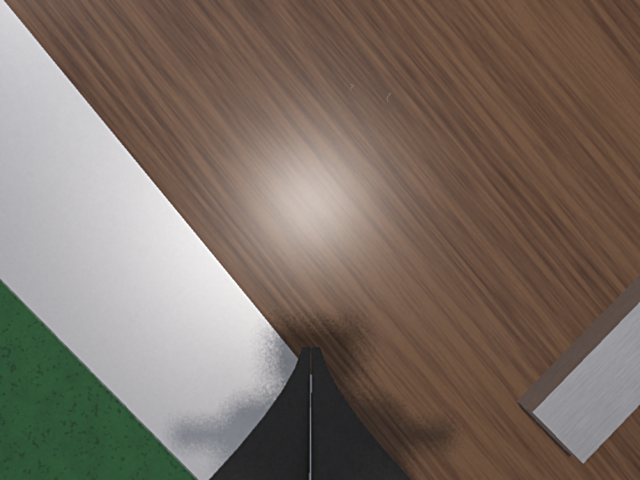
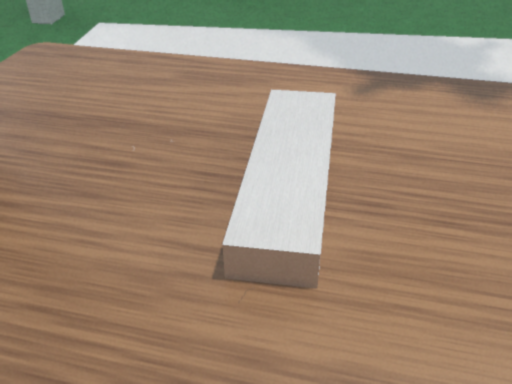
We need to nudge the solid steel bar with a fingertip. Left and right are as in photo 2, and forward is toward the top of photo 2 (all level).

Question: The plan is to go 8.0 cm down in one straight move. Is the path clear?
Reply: Yes
